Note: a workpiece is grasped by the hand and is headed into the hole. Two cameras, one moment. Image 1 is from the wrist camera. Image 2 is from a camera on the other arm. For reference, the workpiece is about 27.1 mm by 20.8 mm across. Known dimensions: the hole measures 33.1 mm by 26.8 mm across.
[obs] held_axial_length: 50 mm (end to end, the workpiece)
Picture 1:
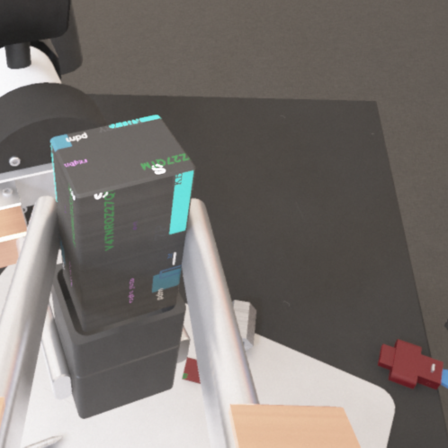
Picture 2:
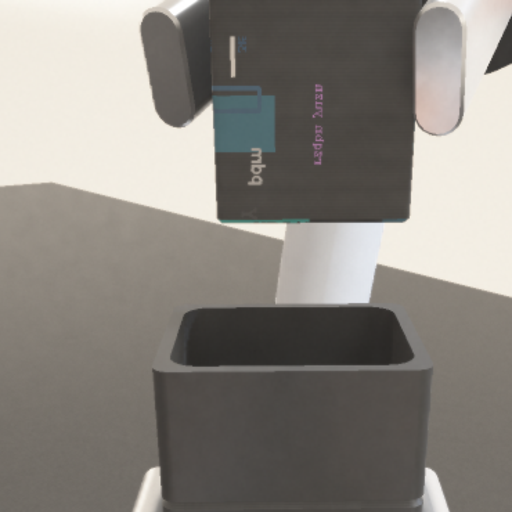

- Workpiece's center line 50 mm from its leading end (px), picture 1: (120, 152)
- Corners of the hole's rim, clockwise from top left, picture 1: (54, 269), (147, 244), (180, 307), (77, 339)

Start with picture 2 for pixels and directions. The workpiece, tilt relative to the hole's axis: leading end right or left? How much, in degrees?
Right, 0.1°
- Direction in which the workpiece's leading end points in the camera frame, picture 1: [0.01, 0.74, 0.67]
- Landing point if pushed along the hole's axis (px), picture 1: (117, 319)
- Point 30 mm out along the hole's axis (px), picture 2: (290, 115)

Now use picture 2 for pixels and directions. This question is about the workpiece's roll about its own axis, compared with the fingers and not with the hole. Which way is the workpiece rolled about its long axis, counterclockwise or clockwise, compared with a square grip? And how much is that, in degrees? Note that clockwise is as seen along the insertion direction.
Counterclockwise, 20.9°
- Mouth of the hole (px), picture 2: (290, 333)
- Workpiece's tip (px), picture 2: (310, 210)
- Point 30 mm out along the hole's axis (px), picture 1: (116, 224)

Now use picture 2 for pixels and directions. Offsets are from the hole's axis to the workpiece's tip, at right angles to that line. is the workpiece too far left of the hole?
no
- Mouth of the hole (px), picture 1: (115, 287)
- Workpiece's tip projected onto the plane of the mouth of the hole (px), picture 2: (309, 310)
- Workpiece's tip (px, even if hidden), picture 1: (118, 289)

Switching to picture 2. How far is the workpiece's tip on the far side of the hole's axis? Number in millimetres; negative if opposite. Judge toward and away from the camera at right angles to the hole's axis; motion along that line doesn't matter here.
11.3

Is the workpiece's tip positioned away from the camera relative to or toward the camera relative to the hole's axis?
Away
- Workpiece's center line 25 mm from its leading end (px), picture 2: (312, 26)
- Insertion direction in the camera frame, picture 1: [0.01, 0.74, 0.68]
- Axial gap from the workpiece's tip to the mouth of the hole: 15.7 mm
